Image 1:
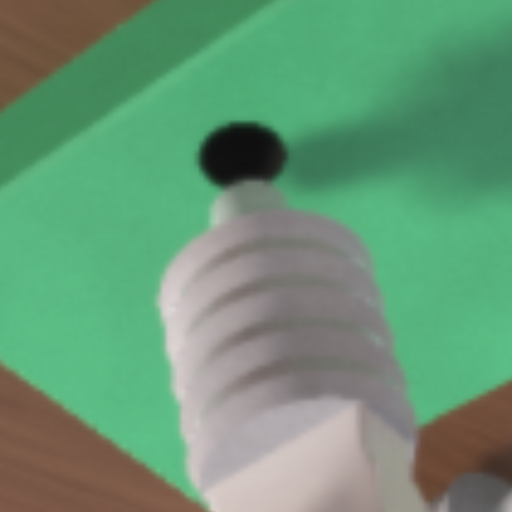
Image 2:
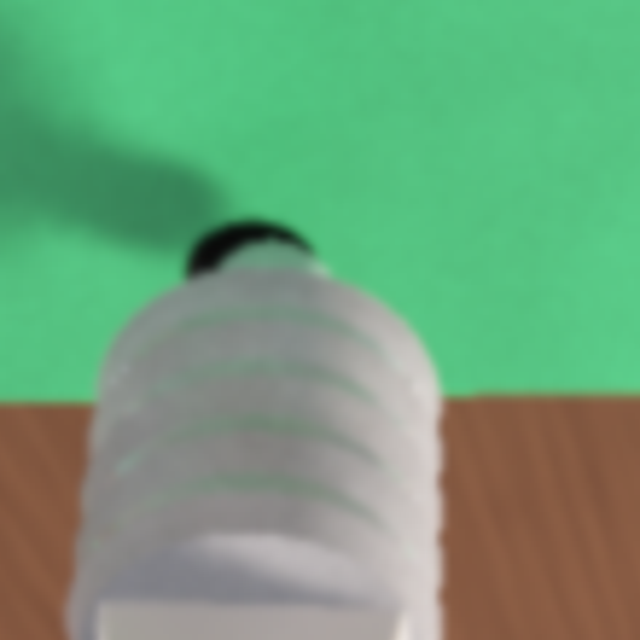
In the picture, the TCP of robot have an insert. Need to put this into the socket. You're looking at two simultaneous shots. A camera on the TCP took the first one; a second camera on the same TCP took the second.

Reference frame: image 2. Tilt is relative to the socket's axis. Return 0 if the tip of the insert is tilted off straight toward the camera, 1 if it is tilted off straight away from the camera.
1

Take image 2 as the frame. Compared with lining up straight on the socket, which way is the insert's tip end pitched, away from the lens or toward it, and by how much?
Away from the lens, 3°

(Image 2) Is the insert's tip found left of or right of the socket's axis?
right

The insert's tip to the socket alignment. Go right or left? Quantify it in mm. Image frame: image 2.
1.5 mm left

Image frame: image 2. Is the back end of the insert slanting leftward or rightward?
It slants leftward.

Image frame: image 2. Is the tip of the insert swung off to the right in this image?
Yes.

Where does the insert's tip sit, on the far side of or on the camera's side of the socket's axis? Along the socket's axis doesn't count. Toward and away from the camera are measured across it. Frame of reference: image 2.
camera's side

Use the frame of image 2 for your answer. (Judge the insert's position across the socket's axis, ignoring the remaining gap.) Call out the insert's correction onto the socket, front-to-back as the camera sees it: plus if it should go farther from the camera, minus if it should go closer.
+2.5 mm
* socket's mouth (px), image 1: (242, 157)
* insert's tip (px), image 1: (249, 209)
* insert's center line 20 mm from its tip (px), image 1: (280, 347)
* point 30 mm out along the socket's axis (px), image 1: (266, 365)
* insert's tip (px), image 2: (273, 290)
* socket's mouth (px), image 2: (251, 273)
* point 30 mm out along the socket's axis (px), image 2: (256, 583)
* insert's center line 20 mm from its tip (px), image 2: (261, 485)
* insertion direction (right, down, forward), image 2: [0.01, -0.81, 0.58]
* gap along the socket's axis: 4.9 mm
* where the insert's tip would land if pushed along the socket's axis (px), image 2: (272, 244)
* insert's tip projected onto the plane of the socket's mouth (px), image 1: (245, 178)
